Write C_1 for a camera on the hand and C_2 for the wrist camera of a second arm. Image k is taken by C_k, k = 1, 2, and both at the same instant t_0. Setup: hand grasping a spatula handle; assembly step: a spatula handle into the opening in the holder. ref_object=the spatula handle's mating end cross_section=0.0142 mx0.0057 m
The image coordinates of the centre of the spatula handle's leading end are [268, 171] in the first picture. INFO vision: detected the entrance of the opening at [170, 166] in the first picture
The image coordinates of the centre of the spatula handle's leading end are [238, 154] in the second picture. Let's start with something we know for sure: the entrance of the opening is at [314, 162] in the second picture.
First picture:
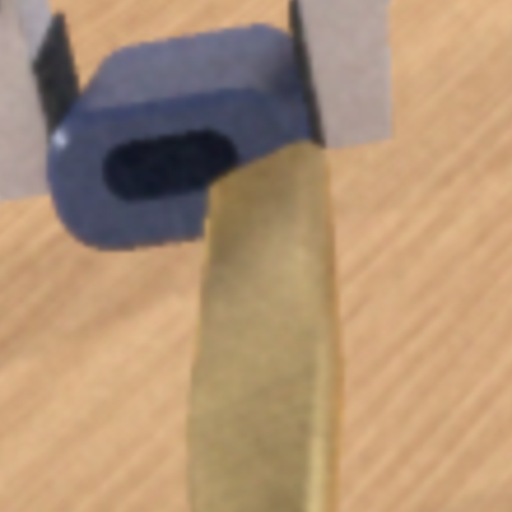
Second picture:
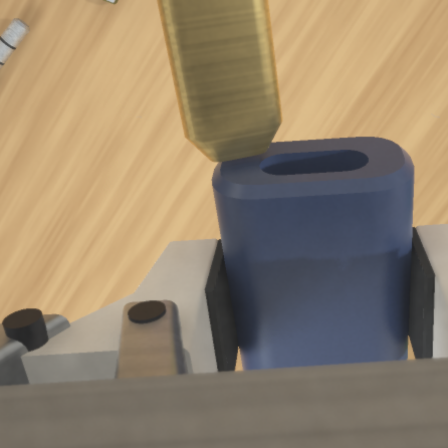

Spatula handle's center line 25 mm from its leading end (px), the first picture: [267, 255]
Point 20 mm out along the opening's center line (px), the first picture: [150, 217]
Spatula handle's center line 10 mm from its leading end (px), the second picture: [227, 85]
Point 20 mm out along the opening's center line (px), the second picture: [305, 16]
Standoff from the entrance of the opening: 1.0 mm
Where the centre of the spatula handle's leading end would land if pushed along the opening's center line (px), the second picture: [239, 160]
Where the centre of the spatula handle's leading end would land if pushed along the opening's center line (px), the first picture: [269, 169]

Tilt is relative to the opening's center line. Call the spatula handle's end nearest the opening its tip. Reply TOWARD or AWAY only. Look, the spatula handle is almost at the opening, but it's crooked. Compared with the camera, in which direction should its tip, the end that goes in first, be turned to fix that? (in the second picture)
AWAY

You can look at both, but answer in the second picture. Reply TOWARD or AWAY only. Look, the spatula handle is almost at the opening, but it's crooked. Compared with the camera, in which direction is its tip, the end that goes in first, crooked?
TOWARD

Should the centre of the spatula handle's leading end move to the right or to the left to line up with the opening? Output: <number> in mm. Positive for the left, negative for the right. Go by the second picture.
-10.7

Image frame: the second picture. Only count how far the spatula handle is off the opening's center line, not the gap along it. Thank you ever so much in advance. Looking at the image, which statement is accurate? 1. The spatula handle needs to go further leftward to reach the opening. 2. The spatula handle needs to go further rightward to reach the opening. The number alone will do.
2

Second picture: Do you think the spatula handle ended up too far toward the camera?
No

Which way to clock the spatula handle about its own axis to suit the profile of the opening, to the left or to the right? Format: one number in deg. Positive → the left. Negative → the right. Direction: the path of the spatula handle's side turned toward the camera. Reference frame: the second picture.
17

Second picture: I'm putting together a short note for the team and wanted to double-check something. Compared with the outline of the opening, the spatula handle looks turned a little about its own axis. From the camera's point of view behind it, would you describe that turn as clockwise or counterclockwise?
Counterclockwise
